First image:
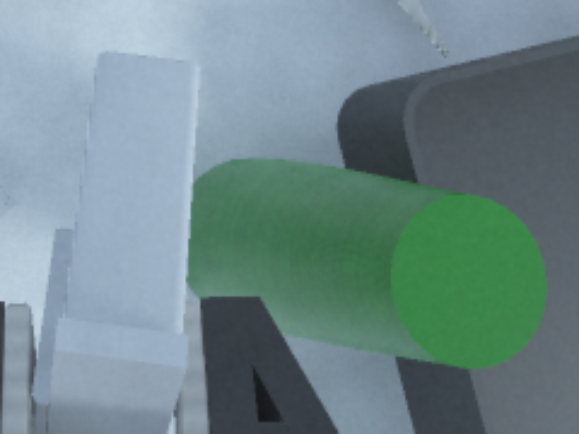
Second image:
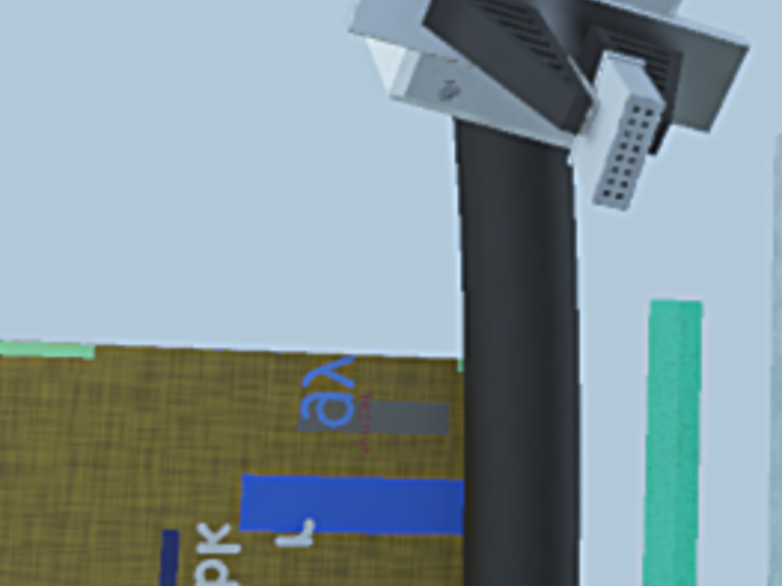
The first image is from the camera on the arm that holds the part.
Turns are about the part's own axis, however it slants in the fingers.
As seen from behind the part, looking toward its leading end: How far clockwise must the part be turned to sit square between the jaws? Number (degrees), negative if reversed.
-4

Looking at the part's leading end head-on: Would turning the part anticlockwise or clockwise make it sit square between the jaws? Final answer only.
clockwise

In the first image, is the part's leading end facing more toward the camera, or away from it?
away

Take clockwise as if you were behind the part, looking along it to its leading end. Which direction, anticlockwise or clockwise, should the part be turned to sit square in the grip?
anticlockwise
